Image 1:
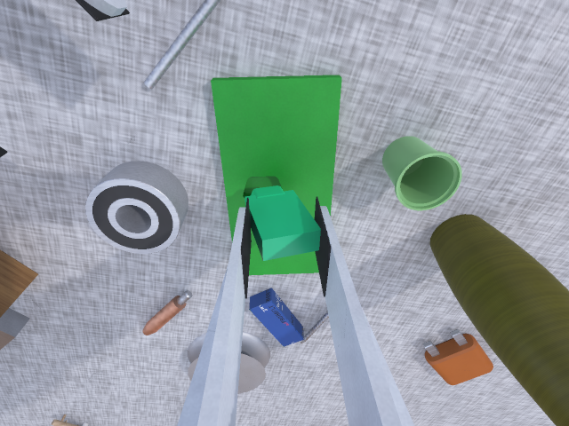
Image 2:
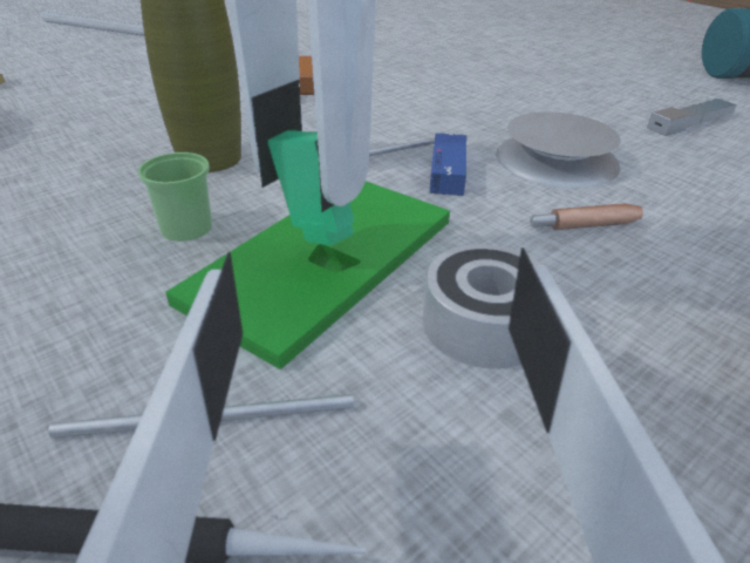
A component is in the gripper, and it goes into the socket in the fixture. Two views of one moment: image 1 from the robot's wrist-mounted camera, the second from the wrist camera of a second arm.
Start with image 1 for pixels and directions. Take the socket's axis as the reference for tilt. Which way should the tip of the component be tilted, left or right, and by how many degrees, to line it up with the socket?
Right, 15 degrees
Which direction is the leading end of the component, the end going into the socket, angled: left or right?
left
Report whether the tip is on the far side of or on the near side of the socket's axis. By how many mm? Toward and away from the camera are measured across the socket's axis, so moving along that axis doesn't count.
0.2 mm to the near side
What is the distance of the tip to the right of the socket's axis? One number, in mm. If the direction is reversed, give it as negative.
1.9
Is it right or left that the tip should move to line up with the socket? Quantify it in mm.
1.9 mm left
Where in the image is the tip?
(266,196)
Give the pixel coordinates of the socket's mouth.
(263,187)
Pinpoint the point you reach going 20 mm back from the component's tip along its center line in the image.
(277,218)
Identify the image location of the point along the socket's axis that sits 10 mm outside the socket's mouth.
(262,197)
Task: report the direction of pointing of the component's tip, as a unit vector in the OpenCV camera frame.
[-0.28, -0.51, 0.81]
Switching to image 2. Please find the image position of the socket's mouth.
(331,259)
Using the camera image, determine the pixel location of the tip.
(326,237)
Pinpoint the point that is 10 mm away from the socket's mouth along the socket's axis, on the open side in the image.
(330,237)
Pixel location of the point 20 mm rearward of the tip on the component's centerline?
(313,189)
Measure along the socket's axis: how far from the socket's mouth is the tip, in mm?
9.6 mm
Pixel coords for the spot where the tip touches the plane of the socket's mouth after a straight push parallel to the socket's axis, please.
(327,257)
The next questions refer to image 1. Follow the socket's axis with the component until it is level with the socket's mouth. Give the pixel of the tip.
(266,187)
